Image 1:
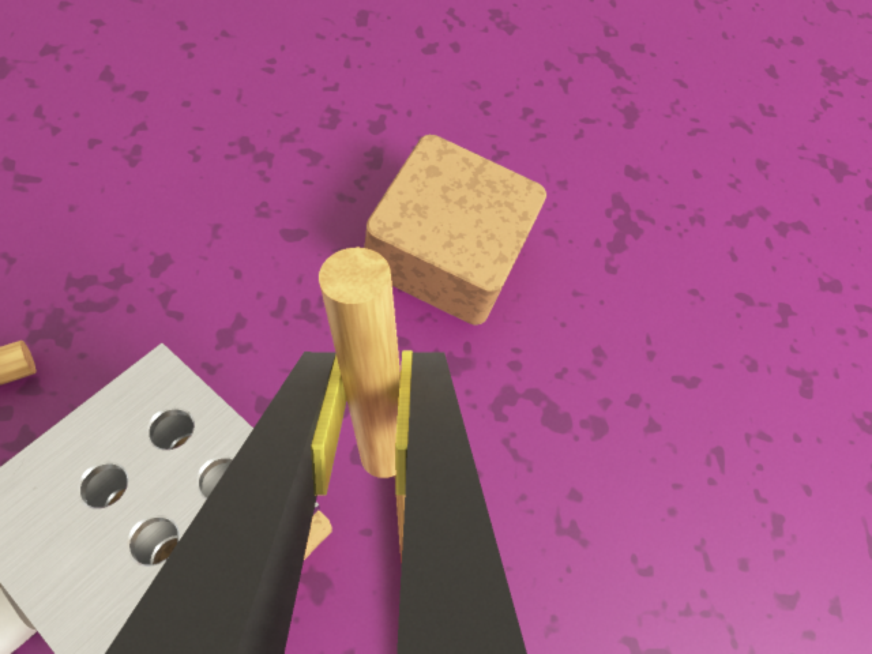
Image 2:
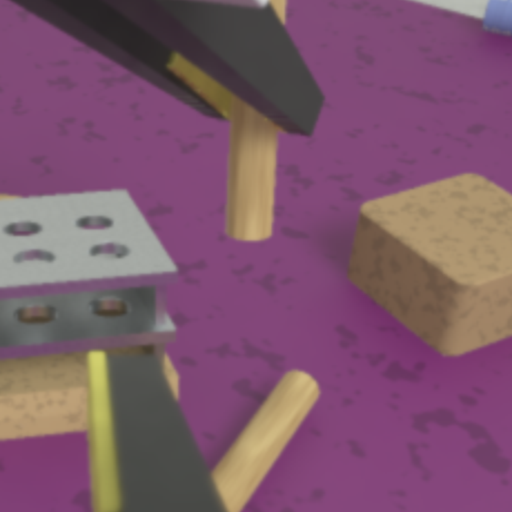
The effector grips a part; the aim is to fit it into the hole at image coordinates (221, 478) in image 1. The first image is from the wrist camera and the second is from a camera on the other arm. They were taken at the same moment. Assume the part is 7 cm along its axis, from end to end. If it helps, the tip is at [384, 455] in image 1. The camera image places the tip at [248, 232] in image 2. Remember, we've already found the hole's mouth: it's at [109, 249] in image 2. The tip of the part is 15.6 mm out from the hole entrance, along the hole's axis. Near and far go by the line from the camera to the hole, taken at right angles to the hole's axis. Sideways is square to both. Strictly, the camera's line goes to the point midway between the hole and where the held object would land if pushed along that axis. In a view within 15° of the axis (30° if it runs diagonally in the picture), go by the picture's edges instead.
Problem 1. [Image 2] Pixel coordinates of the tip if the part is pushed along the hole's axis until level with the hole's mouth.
[244, 288]
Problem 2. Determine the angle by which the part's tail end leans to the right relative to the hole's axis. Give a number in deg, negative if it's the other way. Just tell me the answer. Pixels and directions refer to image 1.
-1
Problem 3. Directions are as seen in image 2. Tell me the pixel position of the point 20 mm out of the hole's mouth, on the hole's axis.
[109, 181]
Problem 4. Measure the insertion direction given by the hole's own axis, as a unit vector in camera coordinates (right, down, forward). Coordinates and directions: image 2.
[0.02, 0.89, 0.45]
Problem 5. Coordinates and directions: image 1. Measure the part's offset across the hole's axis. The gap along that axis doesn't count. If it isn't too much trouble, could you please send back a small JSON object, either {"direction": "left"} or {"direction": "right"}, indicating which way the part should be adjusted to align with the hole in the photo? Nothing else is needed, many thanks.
{"direction": "left"}
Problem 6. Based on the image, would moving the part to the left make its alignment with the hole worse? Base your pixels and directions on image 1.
No
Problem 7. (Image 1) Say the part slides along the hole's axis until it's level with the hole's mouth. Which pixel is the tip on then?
[387, 478]
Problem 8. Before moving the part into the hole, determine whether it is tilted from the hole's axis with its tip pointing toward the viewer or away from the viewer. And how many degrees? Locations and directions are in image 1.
2 degrees toward
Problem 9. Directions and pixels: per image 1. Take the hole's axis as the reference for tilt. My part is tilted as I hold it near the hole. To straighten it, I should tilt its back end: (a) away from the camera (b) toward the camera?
b
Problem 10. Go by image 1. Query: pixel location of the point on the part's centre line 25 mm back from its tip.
[376, 406]
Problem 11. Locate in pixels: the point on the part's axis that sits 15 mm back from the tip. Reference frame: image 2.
[251, 175]
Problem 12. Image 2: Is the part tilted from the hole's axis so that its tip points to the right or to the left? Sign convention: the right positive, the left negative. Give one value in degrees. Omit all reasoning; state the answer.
0
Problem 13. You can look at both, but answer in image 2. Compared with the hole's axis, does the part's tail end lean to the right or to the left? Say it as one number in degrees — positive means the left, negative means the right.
0
